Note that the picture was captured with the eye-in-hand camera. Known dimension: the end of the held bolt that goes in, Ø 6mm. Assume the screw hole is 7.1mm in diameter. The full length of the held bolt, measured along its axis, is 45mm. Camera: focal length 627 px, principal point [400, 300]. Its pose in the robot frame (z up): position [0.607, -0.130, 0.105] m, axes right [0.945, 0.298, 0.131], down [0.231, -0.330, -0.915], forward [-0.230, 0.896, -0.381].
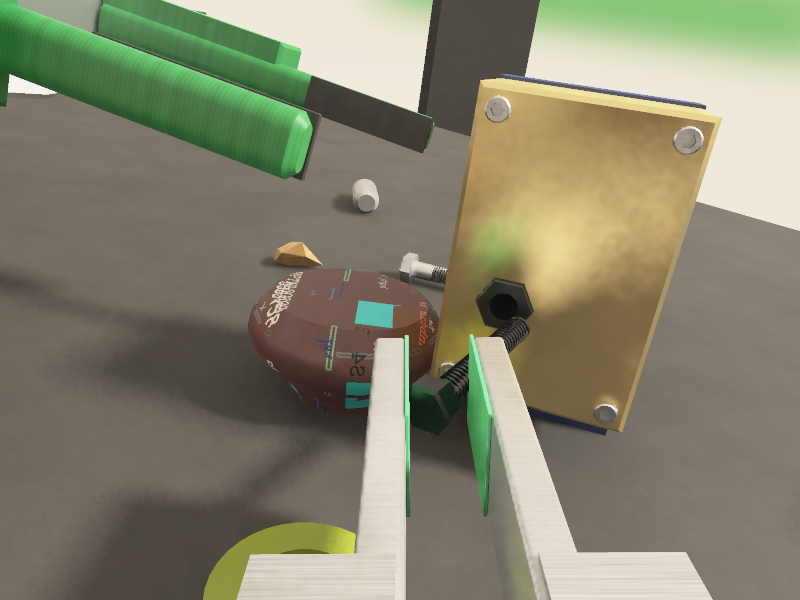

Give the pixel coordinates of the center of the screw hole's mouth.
[503, 306]

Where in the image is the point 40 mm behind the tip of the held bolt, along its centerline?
[435, 400]

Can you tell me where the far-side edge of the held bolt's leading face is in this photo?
[515, 337]

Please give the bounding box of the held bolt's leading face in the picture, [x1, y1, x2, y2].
[507, 316, 530, 338]

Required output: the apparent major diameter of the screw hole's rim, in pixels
29 px

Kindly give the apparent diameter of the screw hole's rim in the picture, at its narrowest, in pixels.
26 px

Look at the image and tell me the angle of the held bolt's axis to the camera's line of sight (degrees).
32°

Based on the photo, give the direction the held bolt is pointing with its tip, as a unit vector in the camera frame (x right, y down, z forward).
[0.54, -0.31, 0.78]

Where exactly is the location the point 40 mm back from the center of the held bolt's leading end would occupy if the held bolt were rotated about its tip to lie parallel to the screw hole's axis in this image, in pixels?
[490, 408]

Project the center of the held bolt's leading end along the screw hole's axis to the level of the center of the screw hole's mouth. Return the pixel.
[521, 320]

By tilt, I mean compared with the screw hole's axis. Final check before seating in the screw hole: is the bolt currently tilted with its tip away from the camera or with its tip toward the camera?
It is tilted with its tip 6° toward the camera.

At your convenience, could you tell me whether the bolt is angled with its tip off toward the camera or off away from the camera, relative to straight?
Toward

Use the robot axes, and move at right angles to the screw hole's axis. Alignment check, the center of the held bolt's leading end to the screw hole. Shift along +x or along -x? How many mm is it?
-x, 5.0 mm

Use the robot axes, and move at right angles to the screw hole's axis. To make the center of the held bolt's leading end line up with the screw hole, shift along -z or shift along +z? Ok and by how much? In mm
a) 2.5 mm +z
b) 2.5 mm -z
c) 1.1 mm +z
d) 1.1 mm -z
a

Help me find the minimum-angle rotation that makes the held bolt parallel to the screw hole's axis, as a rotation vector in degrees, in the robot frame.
[-4, 0, 15]

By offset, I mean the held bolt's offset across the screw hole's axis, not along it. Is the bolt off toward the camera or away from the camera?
away from the camera

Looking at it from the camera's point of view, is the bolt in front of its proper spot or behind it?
behind

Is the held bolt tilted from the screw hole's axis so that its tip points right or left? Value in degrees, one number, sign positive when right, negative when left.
+15

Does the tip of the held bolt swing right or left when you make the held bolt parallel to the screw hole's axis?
Left
